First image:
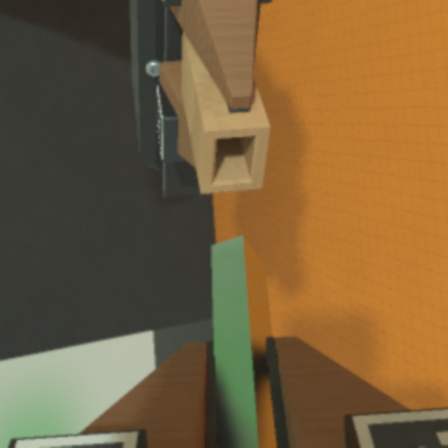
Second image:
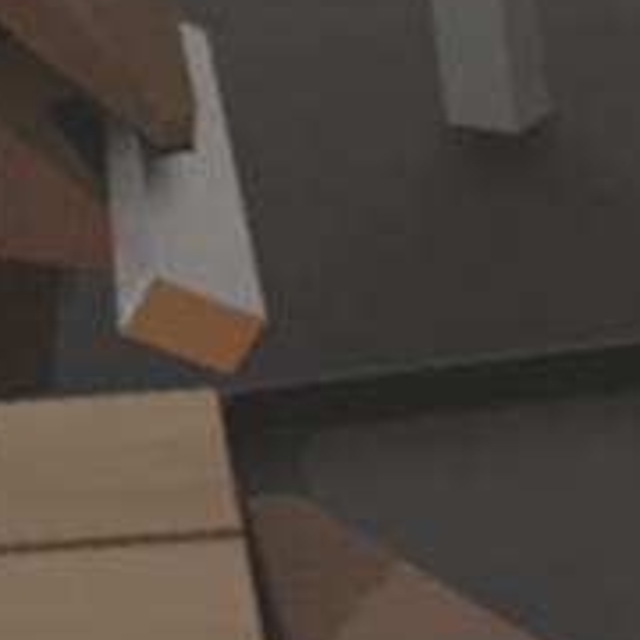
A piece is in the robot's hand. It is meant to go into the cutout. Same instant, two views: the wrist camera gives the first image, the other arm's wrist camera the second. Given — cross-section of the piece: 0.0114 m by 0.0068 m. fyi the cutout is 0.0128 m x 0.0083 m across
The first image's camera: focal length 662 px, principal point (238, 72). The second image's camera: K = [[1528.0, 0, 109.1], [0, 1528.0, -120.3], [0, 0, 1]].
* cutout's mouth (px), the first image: (234, 161)
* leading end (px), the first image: (238, 256)
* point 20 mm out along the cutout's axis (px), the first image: (253, 234)
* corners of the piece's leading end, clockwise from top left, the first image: (211, 245), (242, 235), (265, 267), (235, 276)
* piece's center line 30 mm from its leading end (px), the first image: (248, 405)
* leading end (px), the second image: (192, 325)
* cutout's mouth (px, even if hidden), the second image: (101, 473)
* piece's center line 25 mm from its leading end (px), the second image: (171, 172)
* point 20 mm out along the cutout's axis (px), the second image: (93, 337)
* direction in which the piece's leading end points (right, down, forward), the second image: [0.04, 0.38, -0.92]
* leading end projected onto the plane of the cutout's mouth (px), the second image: (214, 446)
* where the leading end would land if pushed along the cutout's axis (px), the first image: (224, 191)
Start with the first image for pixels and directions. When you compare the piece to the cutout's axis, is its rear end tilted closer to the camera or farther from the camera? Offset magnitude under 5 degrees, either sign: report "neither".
neither
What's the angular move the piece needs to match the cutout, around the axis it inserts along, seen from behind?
28 degrees clockwise
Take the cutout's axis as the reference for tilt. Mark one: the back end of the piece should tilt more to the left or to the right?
right
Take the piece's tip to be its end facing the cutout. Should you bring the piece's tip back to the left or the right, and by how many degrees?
The left, 7°
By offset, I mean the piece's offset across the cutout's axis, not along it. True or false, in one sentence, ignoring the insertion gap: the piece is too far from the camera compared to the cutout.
True, it is too far from the camera.
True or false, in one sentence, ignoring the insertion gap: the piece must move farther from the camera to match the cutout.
False, it must not move farther from the camera.
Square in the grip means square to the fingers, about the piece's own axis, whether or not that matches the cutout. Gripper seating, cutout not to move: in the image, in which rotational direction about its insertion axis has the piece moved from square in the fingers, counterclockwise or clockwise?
Counterclockwise
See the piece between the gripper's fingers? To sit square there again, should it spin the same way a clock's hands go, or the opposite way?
It should spin the same way as a clock's hands, by 22°.
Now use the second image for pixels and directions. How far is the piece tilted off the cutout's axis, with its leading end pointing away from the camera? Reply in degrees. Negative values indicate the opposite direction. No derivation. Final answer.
8
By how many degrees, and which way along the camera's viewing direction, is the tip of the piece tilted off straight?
8° away from the camera
